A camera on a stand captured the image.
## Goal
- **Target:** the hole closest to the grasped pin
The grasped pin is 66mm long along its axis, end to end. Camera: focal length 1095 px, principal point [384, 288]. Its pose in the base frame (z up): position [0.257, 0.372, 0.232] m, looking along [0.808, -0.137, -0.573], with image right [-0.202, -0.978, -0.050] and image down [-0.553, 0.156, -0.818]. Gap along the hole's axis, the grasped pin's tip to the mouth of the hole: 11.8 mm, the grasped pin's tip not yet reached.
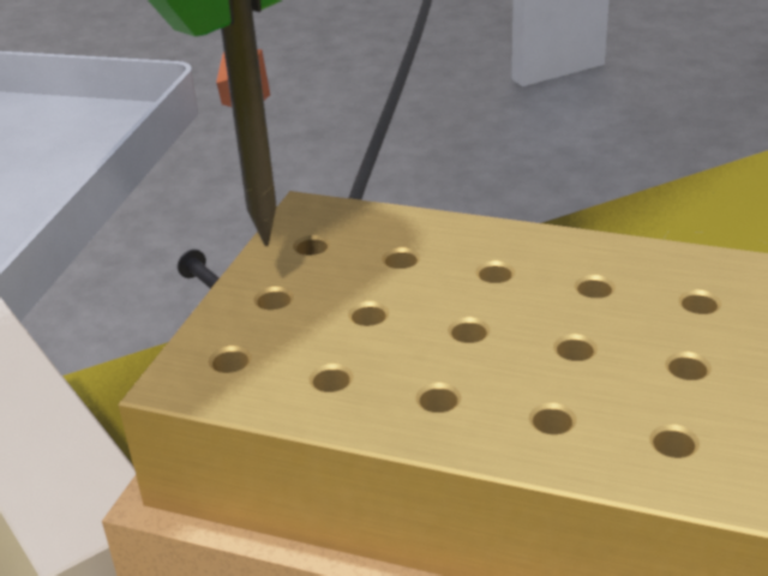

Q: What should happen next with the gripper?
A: It's lined up and straight, so push it straight in.
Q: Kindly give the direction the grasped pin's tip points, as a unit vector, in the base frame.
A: [0.00, 0.00, -1.00]
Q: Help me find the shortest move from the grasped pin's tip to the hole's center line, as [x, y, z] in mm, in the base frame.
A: [0.0, 0.0, 0.0]
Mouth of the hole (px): [273, 298]
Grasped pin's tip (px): [266, 245]
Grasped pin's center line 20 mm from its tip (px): [253, 147]
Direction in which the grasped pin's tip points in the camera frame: [0.05, 0.82, 0.57]
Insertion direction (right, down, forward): [0.05, 0.82, 0.57]
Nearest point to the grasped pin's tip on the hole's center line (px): [266, 245]
